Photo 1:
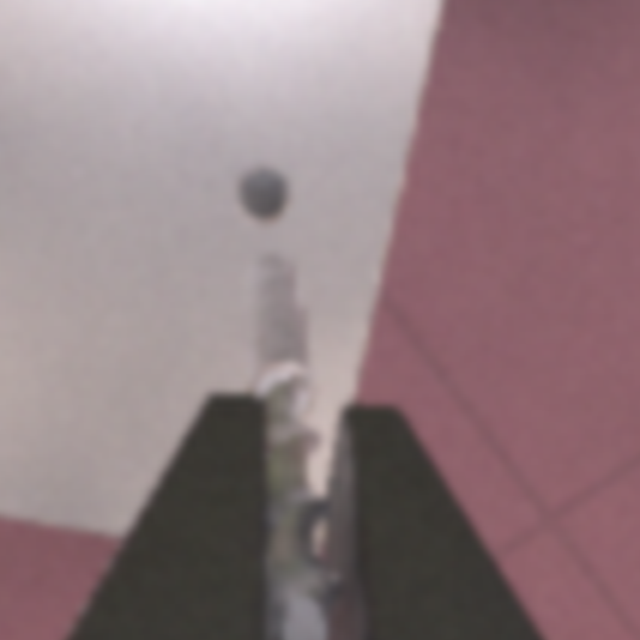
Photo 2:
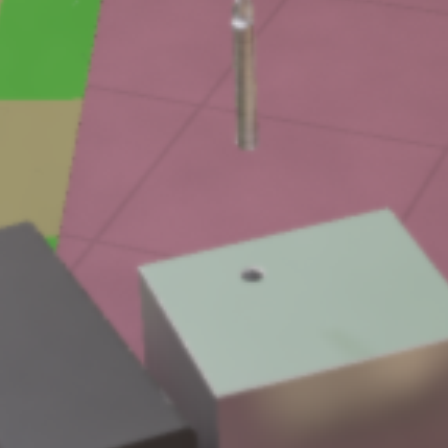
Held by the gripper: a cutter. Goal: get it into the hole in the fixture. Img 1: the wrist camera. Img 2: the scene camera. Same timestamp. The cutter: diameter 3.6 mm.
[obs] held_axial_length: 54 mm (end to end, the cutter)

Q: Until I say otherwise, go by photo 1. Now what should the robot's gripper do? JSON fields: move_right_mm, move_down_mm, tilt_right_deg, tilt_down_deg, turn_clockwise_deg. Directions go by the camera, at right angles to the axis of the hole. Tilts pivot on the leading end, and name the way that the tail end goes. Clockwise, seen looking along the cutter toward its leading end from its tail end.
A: {"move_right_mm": 0.0, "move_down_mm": -0.1, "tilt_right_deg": 0, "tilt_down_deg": 0, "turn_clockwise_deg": 0}
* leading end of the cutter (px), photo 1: (270, 280)
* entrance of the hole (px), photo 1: (262, 195)
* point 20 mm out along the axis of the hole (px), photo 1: (268, 256)
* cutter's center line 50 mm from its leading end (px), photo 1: (301, 593)
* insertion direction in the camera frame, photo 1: [-0.03, -0.36, 0.93]
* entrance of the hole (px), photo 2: (252, 274)
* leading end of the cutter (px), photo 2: (247, 146)
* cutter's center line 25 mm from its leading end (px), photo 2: (242, 16)
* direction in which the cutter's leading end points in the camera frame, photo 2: [0.05, 0.83, 0.55]
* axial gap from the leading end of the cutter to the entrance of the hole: 26.1 mm
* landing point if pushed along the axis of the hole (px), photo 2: (252, 274)
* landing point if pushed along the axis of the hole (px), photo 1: (263, 197)
